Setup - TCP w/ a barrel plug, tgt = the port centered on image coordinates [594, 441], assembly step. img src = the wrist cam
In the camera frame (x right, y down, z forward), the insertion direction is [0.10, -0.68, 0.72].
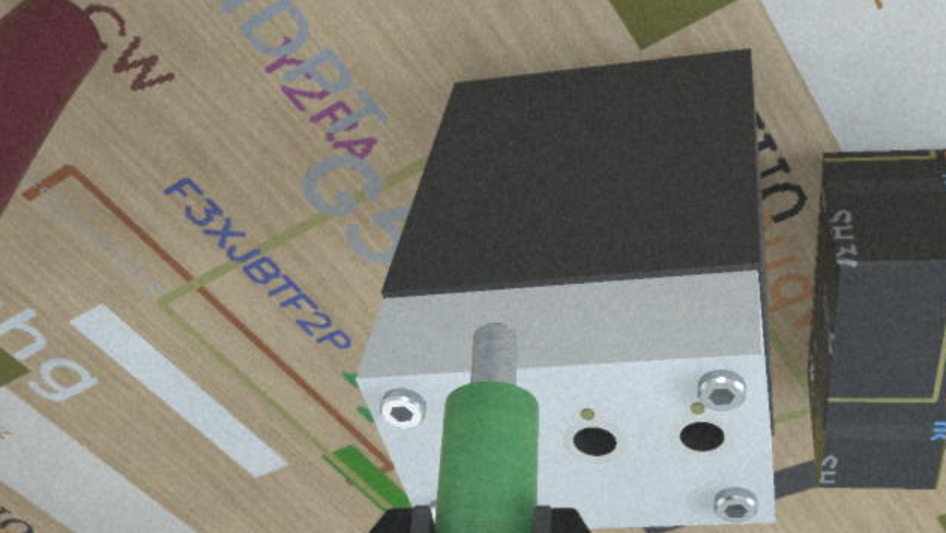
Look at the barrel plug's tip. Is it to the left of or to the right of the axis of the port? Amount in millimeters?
left, 15.1 mm
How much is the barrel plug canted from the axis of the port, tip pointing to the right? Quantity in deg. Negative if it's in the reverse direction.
-7
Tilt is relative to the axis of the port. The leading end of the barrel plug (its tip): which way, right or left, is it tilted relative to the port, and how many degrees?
Left, 7°
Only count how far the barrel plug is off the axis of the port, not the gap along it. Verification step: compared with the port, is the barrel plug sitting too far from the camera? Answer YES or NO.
NO
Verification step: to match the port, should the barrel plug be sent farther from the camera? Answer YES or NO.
YES
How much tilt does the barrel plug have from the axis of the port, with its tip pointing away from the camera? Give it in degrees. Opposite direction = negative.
-10
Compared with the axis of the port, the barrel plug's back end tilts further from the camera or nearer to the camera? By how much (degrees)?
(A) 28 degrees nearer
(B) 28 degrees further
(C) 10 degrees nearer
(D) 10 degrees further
D
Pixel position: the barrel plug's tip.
(496, 332)
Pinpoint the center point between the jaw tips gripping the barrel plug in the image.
(485, 521)
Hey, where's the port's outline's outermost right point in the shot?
(616, 445)
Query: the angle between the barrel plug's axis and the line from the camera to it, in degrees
53 degrees
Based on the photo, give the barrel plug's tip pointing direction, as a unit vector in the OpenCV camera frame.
[0.00, -0.81, 0.59]
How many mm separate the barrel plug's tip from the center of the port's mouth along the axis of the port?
5.4 mm
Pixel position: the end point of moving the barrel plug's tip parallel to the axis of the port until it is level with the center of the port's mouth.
(502, 303)
